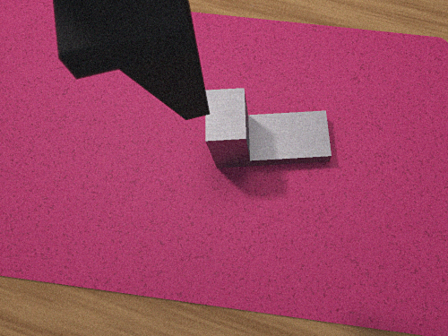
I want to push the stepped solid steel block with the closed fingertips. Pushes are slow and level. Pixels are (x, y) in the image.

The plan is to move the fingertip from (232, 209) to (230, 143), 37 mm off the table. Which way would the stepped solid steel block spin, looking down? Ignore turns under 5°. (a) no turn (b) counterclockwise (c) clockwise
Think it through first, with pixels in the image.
In the image, it goes mostly up.
The center of mass is at (250, 133). Projected to the push's height, it's at (249, 121).
The push's line passes left of the center of mass.
Pushing up, left of the center of mass, turns it clockwise.
Answer: c
